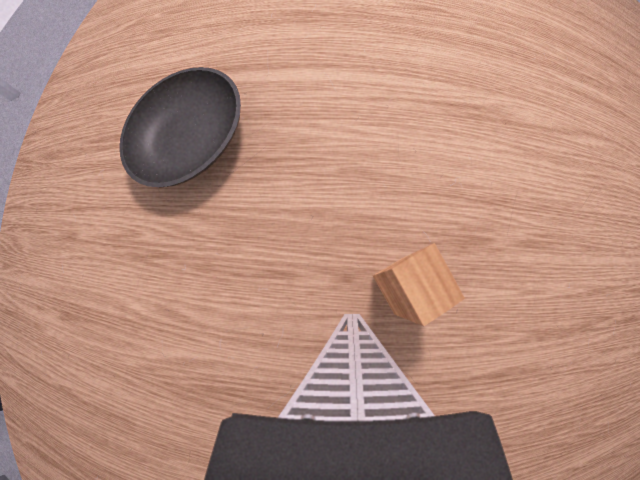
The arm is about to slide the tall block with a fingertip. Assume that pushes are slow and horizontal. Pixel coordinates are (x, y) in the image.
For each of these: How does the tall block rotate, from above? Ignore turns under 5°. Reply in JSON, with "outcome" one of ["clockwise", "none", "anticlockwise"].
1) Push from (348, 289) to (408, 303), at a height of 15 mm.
{"outcome": "anticlockwise"}
